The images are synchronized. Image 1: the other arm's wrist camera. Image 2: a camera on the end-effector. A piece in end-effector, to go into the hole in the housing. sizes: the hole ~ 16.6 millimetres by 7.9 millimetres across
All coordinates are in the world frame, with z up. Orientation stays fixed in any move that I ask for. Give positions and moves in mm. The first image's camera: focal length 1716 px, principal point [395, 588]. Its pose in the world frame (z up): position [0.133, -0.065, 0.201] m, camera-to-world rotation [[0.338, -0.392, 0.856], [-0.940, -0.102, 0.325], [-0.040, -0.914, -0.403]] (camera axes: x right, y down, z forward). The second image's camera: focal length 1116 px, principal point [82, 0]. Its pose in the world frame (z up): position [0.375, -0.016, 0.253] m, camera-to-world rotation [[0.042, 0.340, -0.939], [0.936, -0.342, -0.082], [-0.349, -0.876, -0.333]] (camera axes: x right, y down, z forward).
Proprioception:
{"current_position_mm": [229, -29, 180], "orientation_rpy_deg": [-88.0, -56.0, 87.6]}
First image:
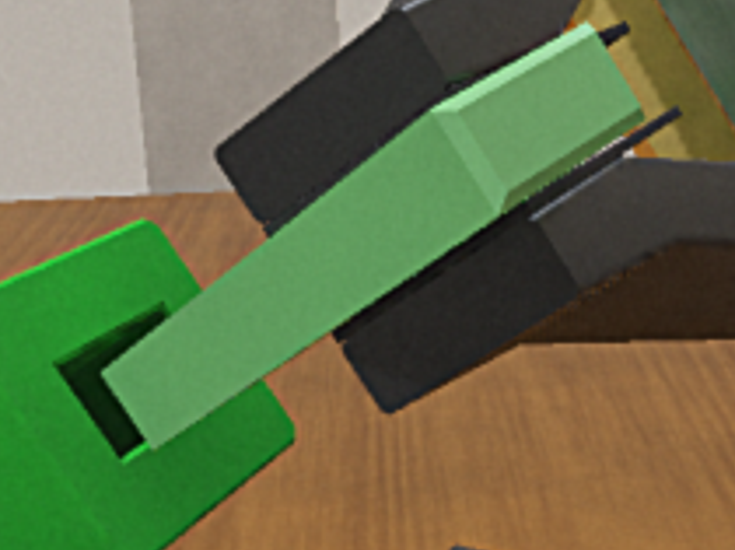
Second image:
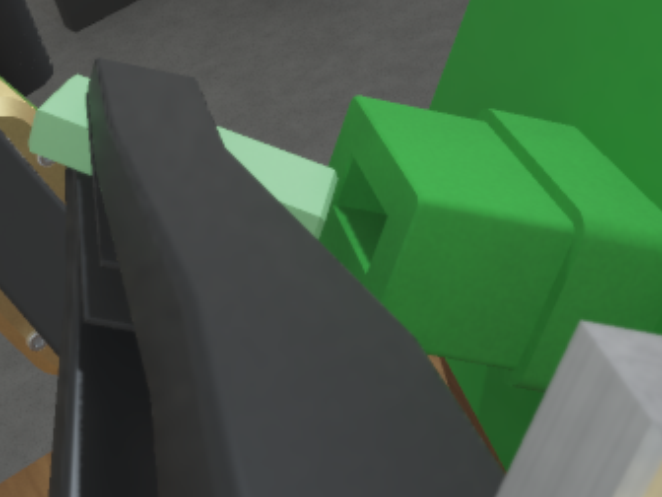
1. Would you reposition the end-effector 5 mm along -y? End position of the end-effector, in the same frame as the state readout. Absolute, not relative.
[229, -34, 180]
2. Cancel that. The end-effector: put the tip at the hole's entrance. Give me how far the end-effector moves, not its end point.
[0, 4, -1]
